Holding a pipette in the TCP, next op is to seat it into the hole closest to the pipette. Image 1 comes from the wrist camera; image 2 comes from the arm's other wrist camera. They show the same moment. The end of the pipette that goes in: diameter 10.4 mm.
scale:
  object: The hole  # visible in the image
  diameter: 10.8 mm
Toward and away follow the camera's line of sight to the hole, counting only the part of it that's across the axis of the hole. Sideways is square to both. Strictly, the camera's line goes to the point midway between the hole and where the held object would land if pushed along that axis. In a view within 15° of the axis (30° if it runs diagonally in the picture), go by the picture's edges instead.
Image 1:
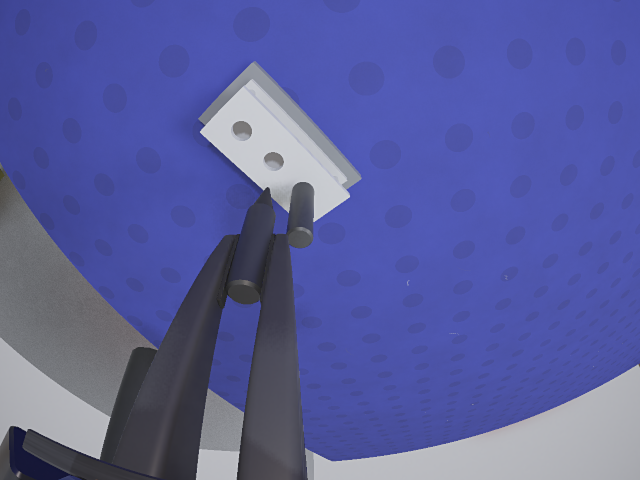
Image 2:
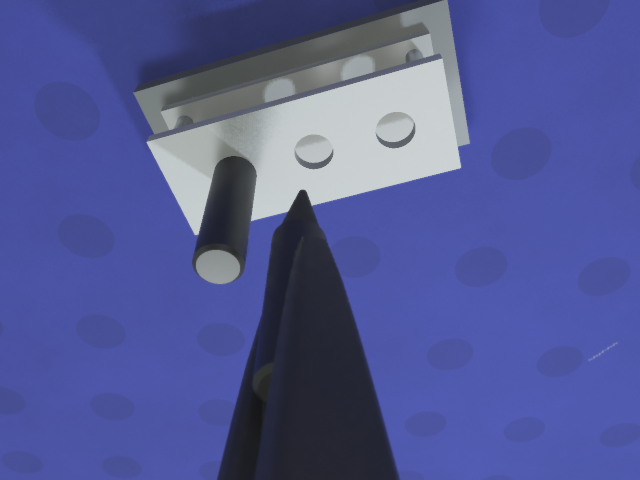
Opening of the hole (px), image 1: [273, 161]
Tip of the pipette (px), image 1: [267, 189]
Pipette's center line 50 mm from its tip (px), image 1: [248, 269]
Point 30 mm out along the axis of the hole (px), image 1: [264, 191]
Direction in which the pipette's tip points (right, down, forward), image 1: [-0.03, -0.66, 0.75]
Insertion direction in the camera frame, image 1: [-0.03, -0.64, 0.77]
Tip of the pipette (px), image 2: [302, 193]
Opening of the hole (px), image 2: [313, 152]
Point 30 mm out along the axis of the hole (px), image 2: [314, 213]
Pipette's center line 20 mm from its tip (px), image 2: [299, 241]
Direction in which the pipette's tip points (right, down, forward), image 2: [0.01, -0.59, 0.81]
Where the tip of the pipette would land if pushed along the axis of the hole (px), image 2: [303, 148]
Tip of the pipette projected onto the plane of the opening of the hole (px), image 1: [273, 167]

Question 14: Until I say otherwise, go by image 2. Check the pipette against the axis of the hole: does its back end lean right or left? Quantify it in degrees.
Left, 2°

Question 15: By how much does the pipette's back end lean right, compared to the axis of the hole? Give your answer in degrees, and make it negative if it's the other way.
-2

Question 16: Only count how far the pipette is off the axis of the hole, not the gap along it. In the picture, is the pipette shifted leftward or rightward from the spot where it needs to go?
It's shifted leftward.

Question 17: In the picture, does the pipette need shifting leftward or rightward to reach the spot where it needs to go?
It needs shifting rightward.

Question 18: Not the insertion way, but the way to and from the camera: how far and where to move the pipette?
1.2 mm farther from the camera

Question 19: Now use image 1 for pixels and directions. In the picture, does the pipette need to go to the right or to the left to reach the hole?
It needs to go to the left.

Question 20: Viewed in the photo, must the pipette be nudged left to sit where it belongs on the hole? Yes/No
Yes
